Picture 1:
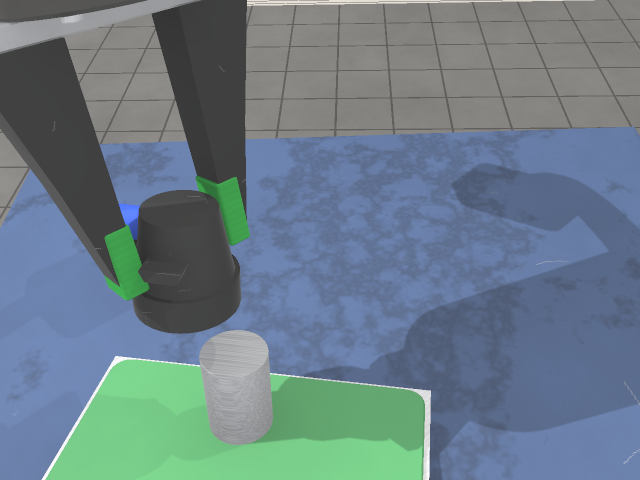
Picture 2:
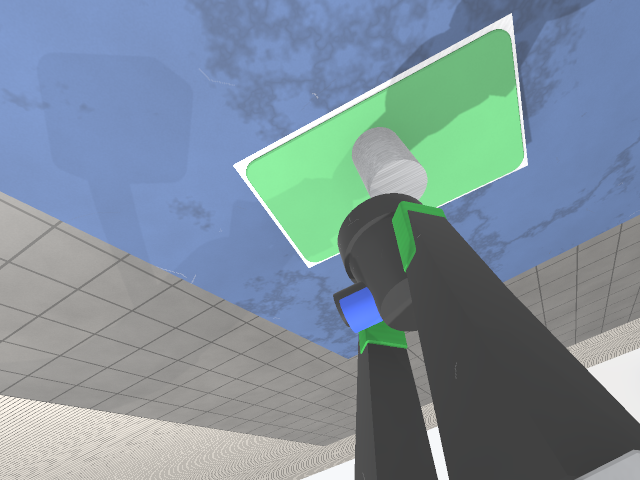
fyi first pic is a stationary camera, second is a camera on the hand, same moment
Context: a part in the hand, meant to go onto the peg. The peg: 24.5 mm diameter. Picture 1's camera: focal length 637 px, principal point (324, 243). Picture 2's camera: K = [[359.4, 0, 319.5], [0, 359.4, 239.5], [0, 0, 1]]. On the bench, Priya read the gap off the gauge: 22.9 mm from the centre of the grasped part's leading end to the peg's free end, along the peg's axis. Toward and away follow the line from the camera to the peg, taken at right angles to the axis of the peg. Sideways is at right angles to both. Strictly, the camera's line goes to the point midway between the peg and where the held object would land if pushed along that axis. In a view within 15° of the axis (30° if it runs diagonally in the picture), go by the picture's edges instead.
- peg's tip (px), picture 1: (233, 353)
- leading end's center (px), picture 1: (188, 300)
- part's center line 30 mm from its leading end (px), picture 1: (180, 223)
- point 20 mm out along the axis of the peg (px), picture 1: (229, 309)
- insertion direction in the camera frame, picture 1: [0.00, 0.83, 0.56]
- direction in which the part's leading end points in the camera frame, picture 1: [-0.04, 0.85, 0.53]
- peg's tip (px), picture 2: (398, 186)
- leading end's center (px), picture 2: (384, 235)
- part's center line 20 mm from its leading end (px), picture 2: (402, 269)
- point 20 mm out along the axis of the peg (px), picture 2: (415, 213)
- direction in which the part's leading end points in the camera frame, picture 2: [-0.16, -0.57, 0.81]
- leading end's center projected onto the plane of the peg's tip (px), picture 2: (368, 202)
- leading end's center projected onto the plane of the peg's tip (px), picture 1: (196, 350)
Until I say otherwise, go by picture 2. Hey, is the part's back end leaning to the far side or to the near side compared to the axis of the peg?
near side
